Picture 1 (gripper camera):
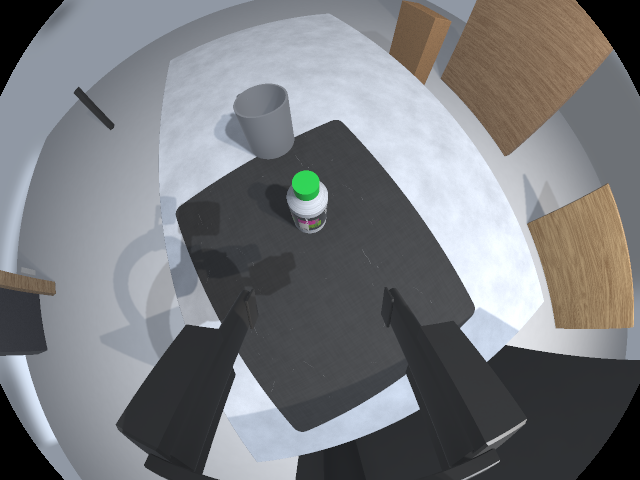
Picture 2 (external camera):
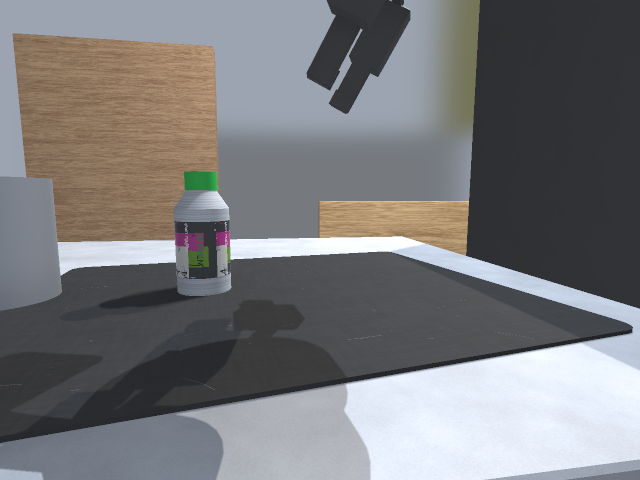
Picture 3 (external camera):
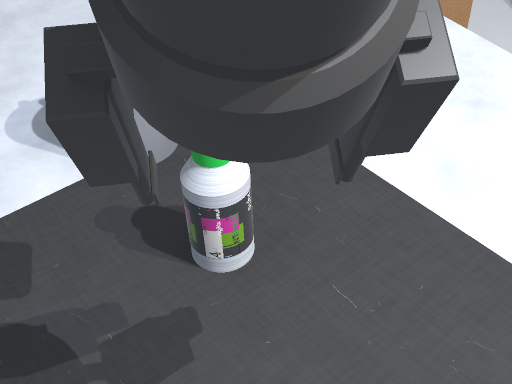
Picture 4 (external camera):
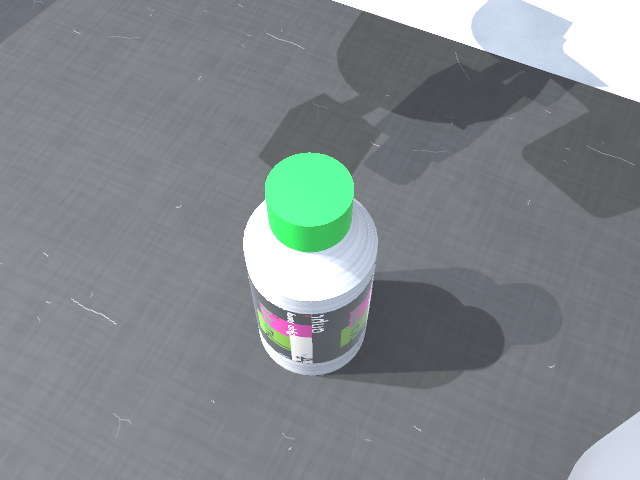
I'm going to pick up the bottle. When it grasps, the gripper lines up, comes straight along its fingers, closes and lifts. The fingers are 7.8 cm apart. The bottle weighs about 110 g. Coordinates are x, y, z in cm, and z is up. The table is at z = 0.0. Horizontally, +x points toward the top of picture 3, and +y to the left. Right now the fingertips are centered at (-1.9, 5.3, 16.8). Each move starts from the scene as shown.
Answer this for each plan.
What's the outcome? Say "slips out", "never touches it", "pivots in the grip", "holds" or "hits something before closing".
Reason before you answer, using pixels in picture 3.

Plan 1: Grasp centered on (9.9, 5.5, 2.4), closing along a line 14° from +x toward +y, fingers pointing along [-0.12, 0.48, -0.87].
Open fingertips: (242, 186) and (268, 257)
Their height above the table: 2.4 cm
Way in: clear.
The fingers overlap it by 1.3 cm from their tips.
They meet a corner or a slope.
That's too steep for friction to hold.
Answer: slips out

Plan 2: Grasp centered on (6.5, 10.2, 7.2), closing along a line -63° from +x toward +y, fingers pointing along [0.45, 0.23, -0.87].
Open fingertips: (121, 226) and (233, 186)
Their height above the table: 7.2 cm
Way in: a finger hits the bottle at (231, 165).
Answer: hits something before closing

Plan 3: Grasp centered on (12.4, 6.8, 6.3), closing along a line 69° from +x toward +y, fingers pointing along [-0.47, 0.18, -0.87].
Open fingertips: (186, 147) and (285, 169)
Their height above the table: 6.3 cm
Way in: clear.
Between the pads: nothing. They close 0.1 cm to the side of it.
Answer: never touches it
